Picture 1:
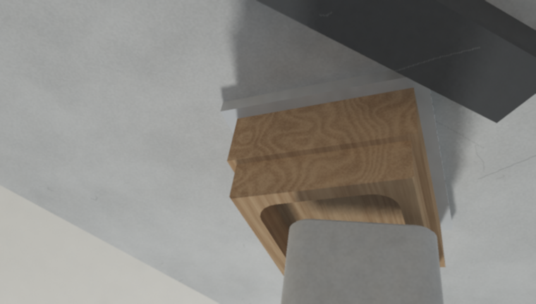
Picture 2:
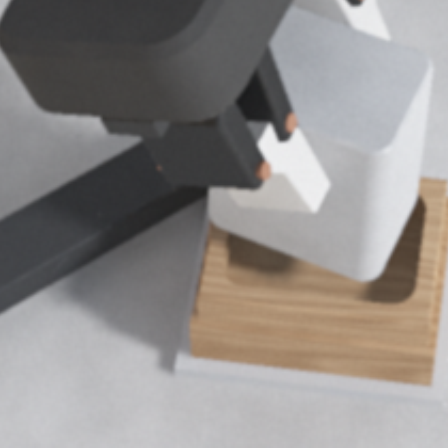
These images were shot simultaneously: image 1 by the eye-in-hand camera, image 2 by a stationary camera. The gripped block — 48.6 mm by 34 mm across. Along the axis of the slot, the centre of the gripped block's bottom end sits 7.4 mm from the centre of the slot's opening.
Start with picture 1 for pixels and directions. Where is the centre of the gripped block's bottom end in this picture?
(357, 268)
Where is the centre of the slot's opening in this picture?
(345, 252)
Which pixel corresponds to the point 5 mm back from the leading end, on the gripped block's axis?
(357, 286)
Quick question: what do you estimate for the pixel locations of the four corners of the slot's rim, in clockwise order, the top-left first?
(252, 206), (396, 191), (424, 290), (309, 294)
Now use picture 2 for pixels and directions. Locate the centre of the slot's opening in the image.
(325, 236)
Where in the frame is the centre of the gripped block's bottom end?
(313, 205)
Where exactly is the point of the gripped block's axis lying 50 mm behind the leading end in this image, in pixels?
(321, 95)
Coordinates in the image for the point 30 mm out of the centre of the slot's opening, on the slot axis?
(326, 172)
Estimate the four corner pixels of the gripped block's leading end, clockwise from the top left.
(257, 129), (418, 189), (371, 284), (206, 221)
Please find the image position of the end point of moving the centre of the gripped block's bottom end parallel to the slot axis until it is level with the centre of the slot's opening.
(313, 221)
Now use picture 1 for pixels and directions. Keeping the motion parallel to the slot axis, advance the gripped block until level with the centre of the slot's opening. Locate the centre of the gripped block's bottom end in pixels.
(357, 243)
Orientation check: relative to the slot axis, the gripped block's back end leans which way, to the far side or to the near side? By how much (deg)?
far side, 2 degrees
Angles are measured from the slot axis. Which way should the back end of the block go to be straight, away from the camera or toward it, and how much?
Toward the camera, 2 degrees.
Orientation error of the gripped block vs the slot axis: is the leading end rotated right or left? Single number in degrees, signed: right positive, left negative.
0
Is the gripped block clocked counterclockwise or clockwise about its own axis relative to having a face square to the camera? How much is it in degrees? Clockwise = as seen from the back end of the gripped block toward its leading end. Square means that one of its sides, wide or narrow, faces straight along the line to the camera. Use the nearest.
clockwise, 2 degrees
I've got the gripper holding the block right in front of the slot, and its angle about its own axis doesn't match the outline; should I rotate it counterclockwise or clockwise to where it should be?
Rotate it 15° counterclockwise.
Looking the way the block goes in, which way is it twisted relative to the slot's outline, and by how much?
Clockwise, 15°
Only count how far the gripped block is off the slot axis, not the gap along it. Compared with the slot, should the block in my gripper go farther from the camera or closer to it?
It should go farther from the camera.
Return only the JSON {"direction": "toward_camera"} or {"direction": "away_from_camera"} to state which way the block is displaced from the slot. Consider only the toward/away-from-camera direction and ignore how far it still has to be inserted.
{"direction": "toward_camera"}
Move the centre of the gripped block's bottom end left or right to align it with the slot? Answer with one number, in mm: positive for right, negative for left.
-3
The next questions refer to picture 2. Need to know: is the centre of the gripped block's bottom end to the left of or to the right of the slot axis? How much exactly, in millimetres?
left, 3 mm
